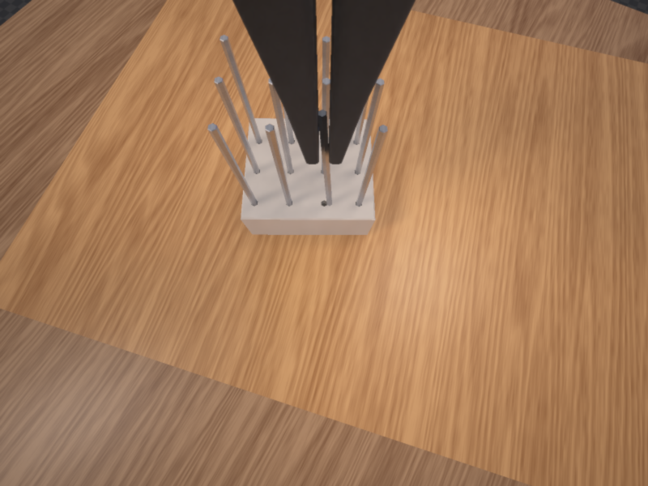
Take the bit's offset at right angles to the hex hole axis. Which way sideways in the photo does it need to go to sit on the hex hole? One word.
left
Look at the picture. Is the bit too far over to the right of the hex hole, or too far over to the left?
right
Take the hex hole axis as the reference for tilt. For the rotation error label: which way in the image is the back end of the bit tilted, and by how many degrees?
Left, 4°
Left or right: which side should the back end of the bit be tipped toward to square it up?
Right
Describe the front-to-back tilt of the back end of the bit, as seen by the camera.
Leaning away from the camera
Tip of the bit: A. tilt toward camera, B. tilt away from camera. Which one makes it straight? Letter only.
B
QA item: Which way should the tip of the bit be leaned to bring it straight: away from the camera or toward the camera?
The tip should be leaned 2° away from the camera.
